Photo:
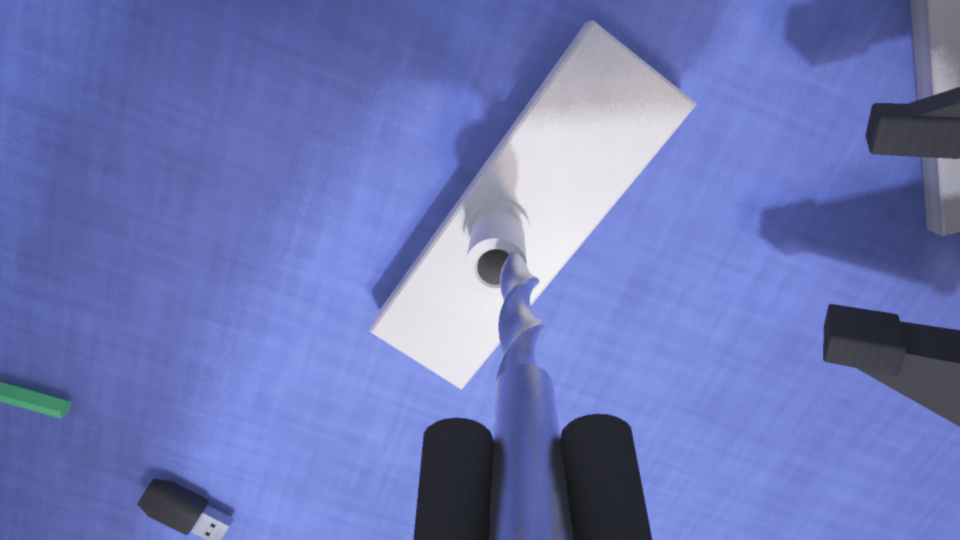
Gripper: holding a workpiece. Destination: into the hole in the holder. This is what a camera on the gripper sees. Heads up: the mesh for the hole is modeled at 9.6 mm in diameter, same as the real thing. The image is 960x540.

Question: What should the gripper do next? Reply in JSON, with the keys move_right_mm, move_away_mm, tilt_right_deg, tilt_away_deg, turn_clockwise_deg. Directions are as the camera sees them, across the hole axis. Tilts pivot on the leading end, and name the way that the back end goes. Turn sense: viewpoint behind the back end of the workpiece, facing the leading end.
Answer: {"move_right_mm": -5.7, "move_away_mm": 0.6, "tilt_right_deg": 0, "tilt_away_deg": 0, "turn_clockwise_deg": 0}
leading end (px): [519, 268]
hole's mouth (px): [495, 268]
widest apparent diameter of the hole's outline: 38 px
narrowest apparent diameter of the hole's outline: 36 px
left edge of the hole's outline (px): [476, 267]
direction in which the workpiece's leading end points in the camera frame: [0.05, -0.36, 0.93]
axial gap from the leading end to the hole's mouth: 2 mm
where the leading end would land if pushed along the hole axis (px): [519, 266]
